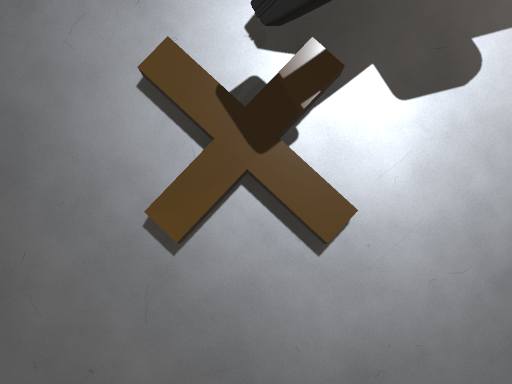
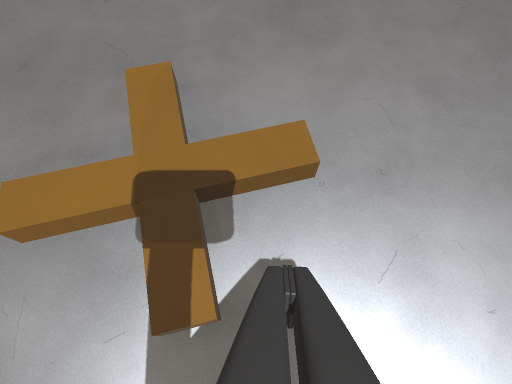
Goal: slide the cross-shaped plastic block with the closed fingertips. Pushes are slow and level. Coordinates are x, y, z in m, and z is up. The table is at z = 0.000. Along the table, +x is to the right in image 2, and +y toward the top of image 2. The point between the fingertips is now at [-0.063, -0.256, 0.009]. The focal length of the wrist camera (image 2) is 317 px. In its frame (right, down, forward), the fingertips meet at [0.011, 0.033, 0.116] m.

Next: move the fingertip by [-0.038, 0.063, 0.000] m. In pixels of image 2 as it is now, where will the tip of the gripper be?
[196, 136]

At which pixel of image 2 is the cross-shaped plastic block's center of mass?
[167, 179]

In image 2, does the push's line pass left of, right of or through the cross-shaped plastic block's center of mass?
Right of it

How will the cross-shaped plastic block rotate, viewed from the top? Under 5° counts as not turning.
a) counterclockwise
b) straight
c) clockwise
a

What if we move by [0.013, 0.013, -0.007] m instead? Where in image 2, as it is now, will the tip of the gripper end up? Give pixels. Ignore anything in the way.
[315, 250]

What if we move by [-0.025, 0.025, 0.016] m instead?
[215, 201]

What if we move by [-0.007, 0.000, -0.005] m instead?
[265, 283]
